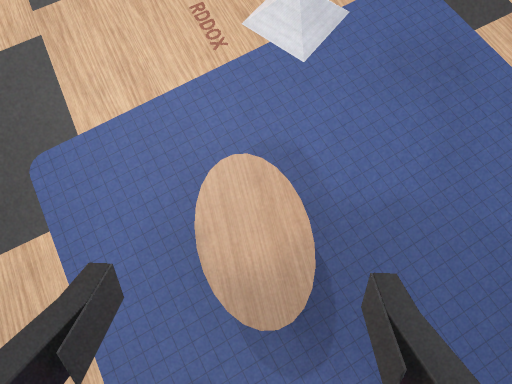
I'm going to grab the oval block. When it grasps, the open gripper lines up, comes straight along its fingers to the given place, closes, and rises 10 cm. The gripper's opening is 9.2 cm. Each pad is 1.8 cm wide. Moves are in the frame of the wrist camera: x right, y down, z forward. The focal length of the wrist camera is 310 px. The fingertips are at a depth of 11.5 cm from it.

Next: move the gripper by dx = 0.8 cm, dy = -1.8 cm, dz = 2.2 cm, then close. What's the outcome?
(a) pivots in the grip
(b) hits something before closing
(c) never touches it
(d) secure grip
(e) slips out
c

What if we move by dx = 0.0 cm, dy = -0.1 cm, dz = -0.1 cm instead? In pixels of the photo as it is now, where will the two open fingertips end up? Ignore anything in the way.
[118, 279] and [365, 289]

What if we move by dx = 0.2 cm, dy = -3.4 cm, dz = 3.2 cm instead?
[151, 191] and [345, 195]

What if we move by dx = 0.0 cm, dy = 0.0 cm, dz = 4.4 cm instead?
[156, 256] and [334, 262]

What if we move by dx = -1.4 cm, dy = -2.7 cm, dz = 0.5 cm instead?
[89, 209] and [325, 215]

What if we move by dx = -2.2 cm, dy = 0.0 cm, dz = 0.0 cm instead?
[59, 281] and [304, 290]

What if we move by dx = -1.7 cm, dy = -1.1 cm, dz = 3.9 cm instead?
[118, 238] and [302, 243]
